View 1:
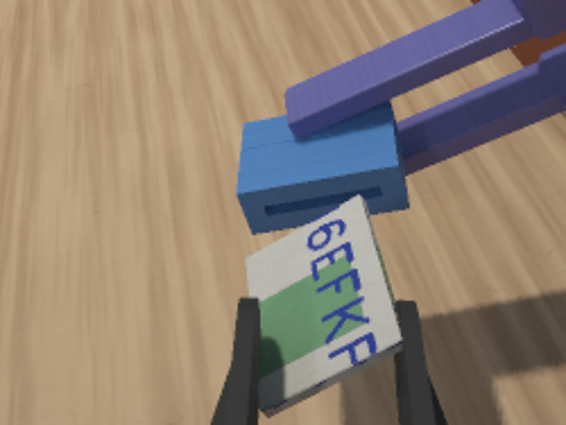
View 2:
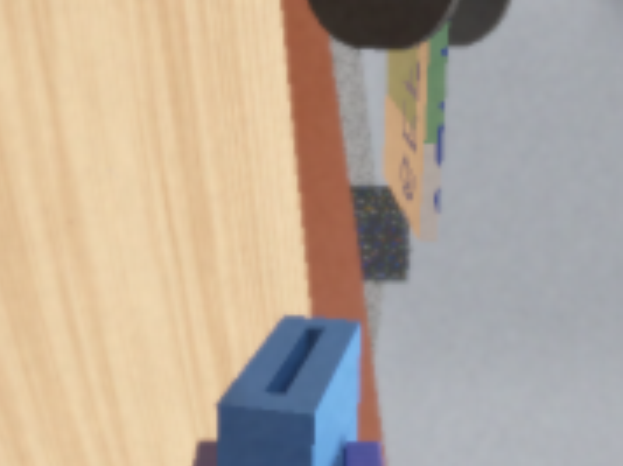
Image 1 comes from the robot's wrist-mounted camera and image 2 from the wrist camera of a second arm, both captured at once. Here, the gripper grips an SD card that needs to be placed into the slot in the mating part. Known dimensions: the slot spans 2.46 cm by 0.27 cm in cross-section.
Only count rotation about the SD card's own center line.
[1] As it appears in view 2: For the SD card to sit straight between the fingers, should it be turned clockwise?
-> Yes
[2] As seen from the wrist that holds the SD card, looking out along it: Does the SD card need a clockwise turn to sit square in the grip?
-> Yes
